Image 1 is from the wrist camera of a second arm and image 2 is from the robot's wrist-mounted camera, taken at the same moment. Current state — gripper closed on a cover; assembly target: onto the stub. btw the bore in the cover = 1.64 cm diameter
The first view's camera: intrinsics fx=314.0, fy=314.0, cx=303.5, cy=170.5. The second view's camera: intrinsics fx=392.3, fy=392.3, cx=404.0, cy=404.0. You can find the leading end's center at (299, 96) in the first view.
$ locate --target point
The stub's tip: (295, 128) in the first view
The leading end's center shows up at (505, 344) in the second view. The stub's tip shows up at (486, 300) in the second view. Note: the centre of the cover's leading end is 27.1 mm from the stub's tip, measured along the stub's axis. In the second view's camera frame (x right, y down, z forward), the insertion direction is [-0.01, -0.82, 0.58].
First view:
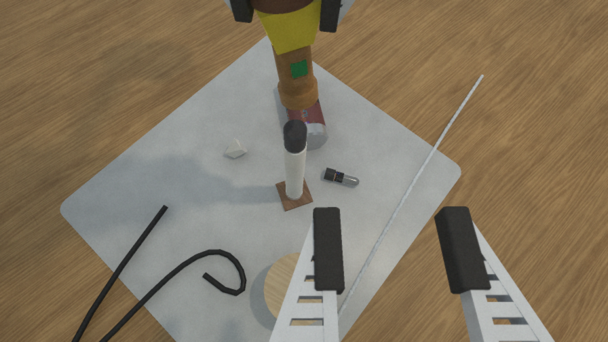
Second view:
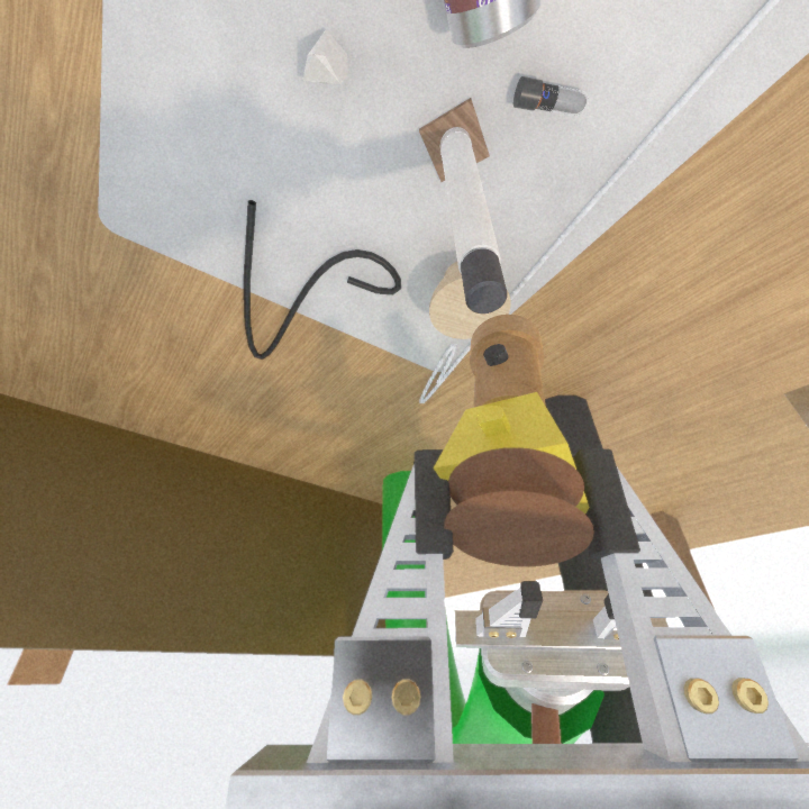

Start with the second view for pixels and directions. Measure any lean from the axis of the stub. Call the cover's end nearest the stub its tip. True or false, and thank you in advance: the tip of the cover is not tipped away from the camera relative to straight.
False
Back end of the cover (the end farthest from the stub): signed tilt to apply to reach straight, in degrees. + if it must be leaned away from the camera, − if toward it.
14.1°
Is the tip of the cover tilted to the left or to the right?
The tip is tilted to the right.
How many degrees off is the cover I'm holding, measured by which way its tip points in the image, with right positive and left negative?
5.3°
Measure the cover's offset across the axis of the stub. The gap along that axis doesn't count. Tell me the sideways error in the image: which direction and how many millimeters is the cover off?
Right, 2.9 mm
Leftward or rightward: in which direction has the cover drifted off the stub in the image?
Rightward
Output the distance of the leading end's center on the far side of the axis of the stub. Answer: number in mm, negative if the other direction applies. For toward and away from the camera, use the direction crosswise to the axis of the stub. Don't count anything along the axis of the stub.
-4.5
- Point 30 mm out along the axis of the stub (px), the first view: (295, 101)
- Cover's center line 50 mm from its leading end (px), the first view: (285, 8)
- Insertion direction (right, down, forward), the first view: [-0.03, 0.37, 0.93]
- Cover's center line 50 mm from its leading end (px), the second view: (512, 471)
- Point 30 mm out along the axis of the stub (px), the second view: (499, 362)
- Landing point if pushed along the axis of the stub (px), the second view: (492, 288)
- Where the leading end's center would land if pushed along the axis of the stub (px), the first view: (298, 121)
